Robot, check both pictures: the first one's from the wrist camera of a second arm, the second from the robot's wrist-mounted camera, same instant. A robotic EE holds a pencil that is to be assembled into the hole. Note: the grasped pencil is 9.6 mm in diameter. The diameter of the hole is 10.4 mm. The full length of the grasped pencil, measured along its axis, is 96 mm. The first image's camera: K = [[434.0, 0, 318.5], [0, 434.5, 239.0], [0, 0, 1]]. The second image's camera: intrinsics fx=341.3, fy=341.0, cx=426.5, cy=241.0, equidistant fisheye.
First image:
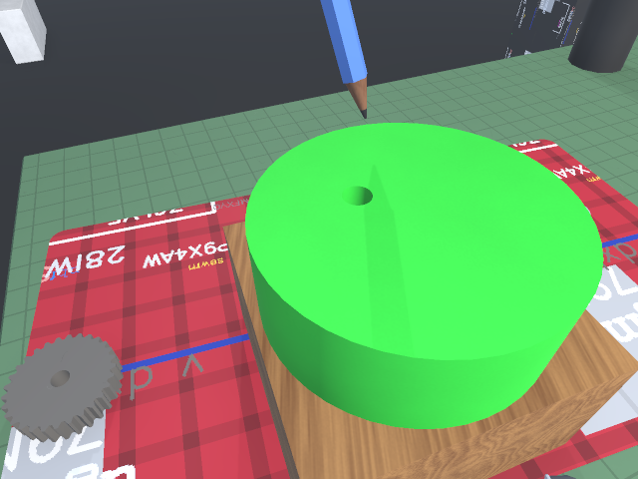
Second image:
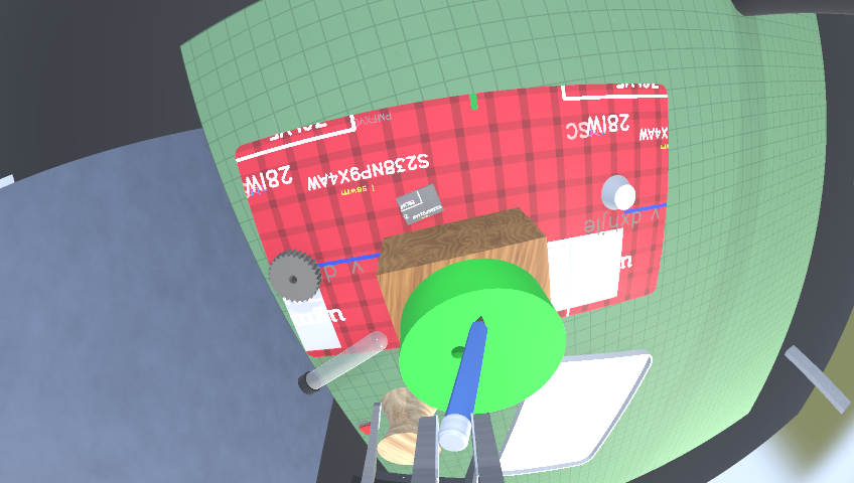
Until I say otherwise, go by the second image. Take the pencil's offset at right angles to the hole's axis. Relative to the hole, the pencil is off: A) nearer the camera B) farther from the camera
A
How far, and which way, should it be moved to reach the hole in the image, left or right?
17 mm left
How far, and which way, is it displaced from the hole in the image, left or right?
17 mm right
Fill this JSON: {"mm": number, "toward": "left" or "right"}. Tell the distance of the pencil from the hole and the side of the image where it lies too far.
{"mm": 17, "toward": "right"}
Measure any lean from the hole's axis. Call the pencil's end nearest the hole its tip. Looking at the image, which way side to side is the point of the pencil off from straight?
Right
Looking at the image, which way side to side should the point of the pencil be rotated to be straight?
Left
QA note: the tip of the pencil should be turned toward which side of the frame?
Left
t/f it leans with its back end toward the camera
true
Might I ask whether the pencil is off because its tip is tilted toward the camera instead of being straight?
No
